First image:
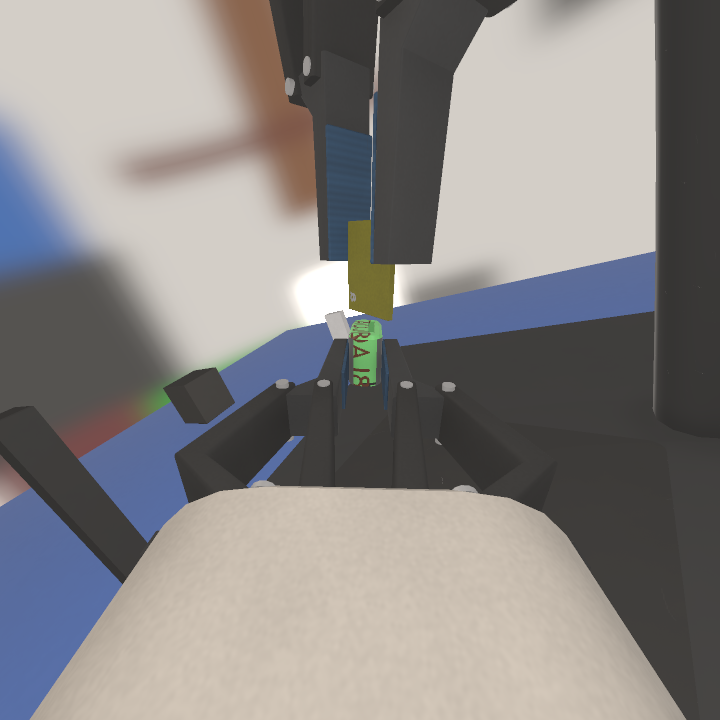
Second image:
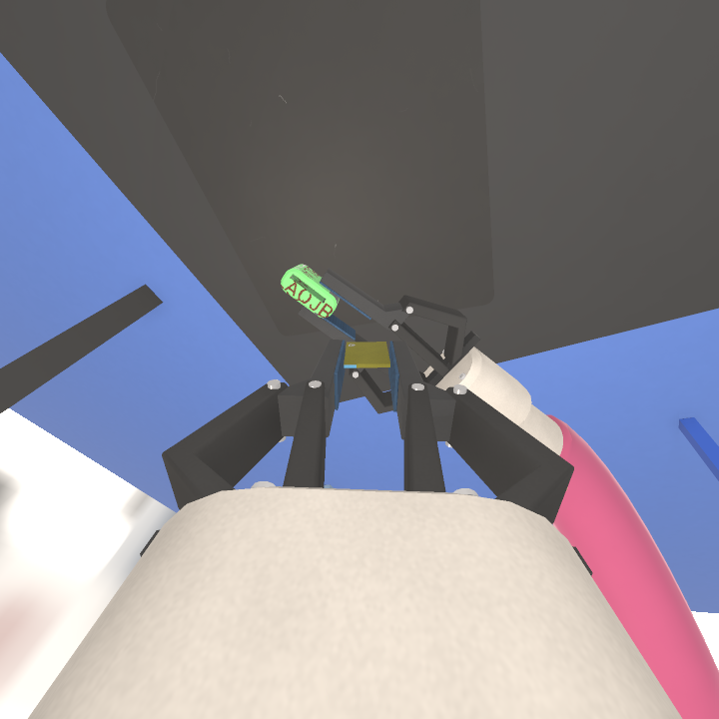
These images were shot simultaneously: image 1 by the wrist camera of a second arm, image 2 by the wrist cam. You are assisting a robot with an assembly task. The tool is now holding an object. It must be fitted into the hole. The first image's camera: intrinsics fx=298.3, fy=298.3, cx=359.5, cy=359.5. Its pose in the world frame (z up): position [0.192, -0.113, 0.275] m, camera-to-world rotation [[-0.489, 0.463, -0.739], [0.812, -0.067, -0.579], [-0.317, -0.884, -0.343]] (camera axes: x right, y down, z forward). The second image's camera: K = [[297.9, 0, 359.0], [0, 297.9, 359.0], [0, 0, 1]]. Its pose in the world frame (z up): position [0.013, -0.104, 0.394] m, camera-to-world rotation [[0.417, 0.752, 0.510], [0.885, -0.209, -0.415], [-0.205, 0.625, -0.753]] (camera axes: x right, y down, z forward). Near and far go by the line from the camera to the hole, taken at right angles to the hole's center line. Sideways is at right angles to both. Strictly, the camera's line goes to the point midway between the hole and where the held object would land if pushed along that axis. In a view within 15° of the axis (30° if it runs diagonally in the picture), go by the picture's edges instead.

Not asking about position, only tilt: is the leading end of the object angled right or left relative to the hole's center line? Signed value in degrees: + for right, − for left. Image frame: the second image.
-1
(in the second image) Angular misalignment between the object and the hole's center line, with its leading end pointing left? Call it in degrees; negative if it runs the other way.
1
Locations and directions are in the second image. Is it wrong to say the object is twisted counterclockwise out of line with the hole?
No
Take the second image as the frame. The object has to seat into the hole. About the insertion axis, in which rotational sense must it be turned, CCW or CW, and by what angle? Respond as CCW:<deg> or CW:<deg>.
CW:39
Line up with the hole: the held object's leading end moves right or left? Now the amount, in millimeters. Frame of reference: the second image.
45 mm left
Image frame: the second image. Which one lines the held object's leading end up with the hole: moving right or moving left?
Left
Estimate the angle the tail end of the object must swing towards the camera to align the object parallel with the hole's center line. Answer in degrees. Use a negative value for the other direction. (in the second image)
0
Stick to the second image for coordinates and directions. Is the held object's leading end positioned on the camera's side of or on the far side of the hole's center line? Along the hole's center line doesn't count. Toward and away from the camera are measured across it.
Far side
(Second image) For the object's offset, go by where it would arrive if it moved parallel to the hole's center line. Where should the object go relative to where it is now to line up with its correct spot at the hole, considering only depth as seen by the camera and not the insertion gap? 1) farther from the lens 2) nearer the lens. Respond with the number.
2
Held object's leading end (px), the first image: (368, 314)
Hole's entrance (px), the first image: (371, 326)
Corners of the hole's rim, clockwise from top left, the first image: (368, 320), (374, 320), (374, 332), (368, 331)
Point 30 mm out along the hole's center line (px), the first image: (372, 268)
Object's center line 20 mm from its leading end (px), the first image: (369, 257)
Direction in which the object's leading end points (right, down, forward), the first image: [-0.01, 0.93, 0.37]
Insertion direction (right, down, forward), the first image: [-0.01, 0.94, 0.35]
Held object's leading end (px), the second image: (366, 343)
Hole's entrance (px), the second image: (308, 288)
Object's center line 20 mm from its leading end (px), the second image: (366, 356)
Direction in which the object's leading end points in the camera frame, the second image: [0.01, -0.41, 0.91]
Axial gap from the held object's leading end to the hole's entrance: 16 mm
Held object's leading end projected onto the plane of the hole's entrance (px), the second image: (366, 334)
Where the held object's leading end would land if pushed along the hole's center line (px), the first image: (367, 355)
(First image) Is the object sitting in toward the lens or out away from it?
in
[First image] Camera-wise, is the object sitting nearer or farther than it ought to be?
nearer
